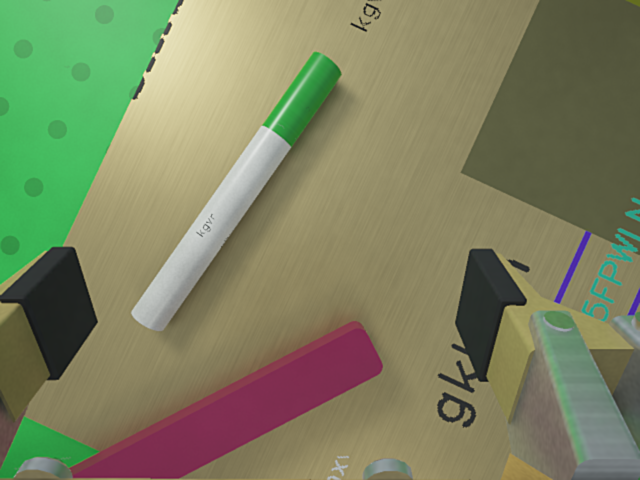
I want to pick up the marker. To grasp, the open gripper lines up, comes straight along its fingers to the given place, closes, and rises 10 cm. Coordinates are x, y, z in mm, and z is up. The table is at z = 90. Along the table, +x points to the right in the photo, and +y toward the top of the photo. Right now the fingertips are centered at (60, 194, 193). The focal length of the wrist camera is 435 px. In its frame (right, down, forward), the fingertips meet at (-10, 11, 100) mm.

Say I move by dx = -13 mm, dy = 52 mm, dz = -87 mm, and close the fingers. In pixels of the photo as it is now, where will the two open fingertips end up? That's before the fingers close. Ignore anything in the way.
(164, 145) and (364, 147)

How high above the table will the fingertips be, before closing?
16 mm

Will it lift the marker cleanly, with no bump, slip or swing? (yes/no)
no

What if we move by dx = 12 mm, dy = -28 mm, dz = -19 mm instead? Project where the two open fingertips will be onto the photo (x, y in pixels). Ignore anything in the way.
(168, 380) and (483, 382)

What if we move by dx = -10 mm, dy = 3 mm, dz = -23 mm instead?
(94, 267) and (398, 269)

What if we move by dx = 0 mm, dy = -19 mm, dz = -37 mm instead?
(149, 335) and (423, 336)

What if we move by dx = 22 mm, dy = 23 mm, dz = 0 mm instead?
(185, 186) and (556, 188)

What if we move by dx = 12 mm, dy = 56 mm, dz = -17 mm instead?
(166, 74) and (483, 76)

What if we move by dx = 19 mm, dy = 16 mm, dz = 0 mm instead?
(169, 216) and (541, 218)
